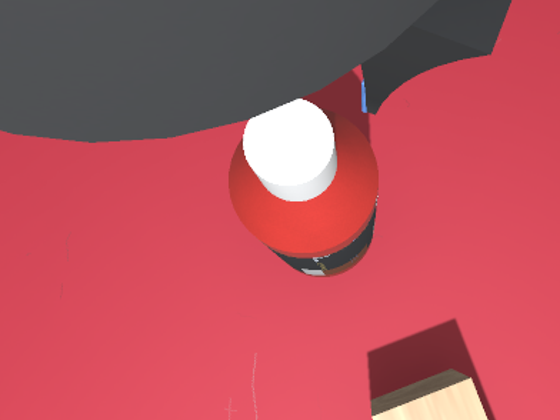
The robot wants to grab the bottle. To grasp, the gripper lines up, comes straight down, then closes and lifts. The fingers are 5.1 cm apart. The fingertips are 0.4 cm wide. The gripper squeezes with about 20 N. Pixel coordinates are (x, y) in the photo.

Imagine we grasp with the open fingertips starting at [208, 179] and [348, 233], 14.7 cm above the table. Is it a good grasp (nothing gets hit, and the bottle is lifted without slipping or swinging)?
No.
